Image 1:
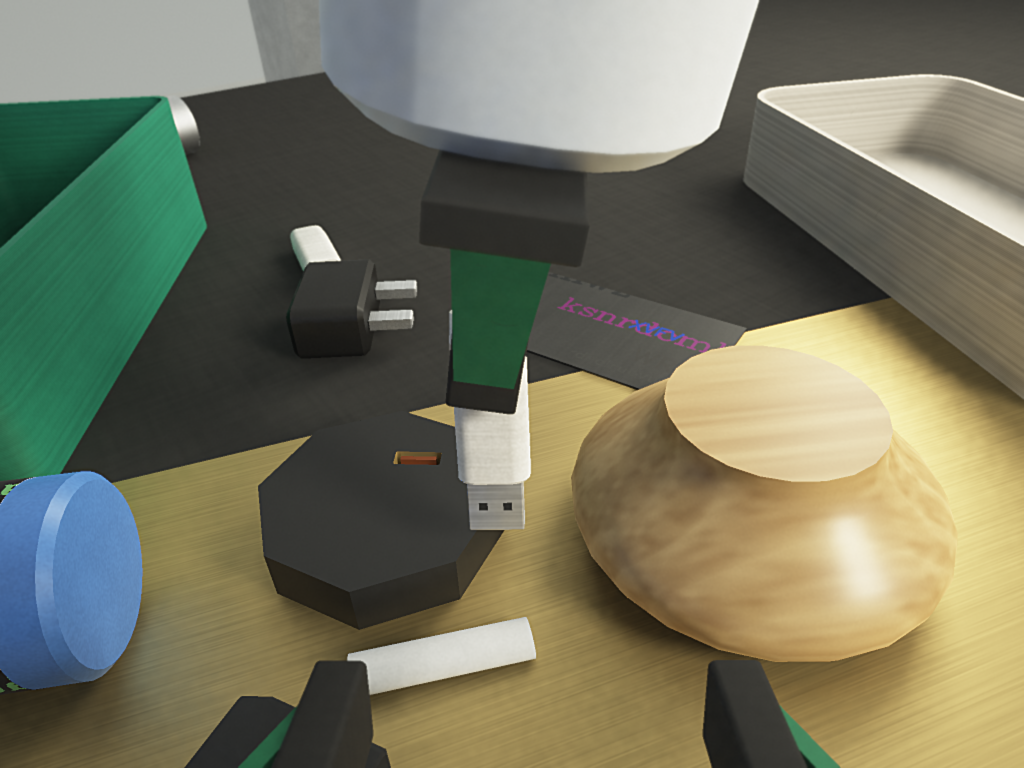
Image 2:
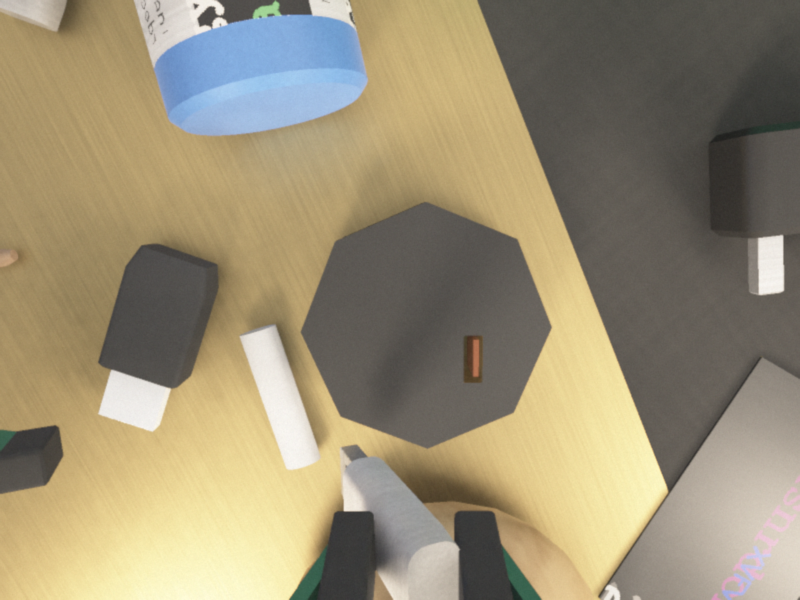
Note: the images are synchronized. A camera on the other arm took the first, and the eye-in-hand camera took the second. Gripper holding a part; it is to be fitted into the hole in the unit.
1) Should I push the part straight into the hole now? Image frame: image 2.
No. Swing the part's tail end 20.3° left, pivoting on its tip. Move the part 34 mm right and 20 mm toward the camera. Then guide it straight in.
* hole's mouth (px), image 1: (417, 458)
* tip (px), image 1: (497, 525)
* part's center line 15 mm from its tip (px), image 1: (494, 462)
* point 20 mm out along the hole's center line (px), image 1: (409, 398)
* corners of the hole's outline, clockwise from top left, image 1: (396, 451), (442, 452), (439, 464), (392, 464)
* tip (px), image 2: (349, 468)
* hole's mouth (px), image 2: (473, 359)
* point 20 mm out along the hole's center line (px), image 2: (487, 383)
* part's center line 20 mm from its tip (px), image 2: (376, 506)
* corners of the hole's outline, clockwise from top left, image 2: (463, 335), (483, 335), (482, 382), (463, 383)
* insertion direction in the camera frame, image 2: [-0.03, -0.16, 0.99]
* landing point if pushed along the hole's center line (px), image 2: (351, 452)
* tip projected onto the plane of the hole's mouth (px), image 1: (499, 553)
